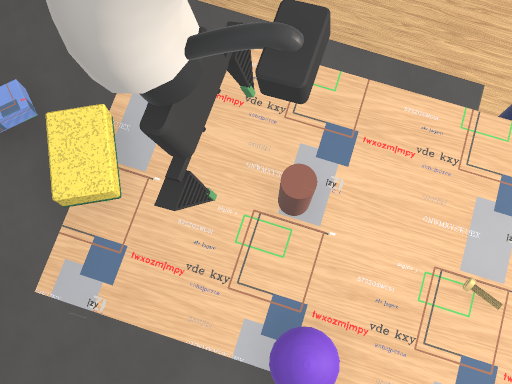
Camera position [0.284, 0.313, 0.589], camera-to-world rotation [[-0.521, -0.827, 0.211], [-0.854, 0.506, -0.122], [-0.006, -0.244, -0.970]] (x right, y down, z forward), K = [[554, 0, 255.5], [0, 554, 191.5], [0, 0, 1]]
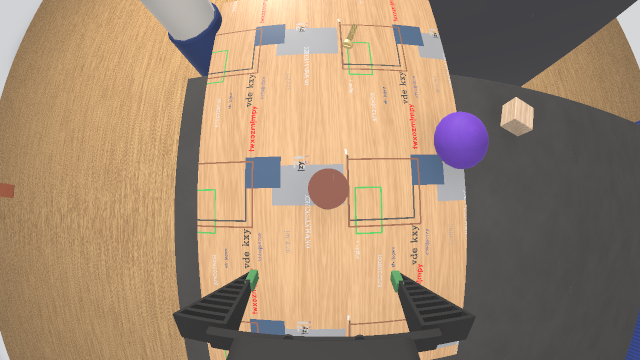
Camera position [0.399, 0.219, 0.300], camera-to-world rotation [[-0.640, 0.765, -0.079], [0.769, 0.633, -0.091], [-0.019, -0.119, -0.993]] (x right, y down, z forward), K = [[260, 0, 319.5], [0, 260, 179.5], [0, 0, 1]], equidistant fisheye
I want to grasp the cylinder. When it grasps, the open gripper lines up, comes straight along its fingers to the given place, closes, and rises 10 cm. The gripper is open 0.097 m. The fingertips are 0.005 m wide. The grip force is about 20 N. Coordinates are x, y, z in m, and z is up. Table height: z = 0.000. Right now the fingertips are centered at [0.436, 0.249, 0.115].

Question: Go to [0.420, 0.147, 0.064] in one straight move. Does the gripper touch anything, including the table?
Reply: Yes
